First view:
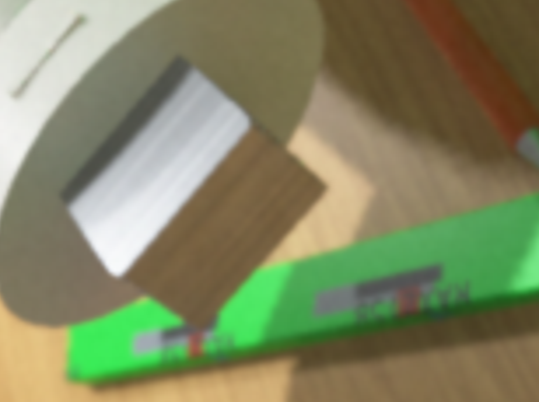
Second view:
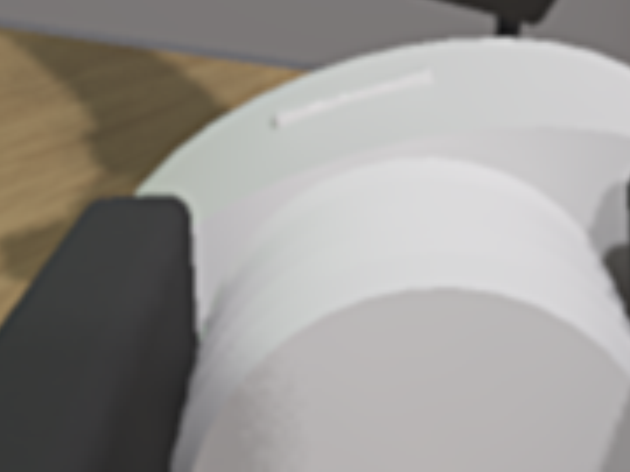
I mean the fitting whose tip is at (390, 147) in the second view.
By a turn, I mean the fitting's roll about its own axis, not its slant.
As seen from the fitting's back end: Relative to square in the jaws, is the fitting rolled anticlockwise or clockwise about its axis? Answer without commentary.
anticlockwise
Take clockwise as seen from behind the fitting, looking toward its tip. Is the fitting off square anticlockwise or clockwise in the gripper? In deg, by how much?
anticlockwise, 13°
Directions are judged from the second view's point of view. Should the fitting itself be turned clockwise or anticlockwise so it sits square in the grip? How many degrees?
clockwise, 13°
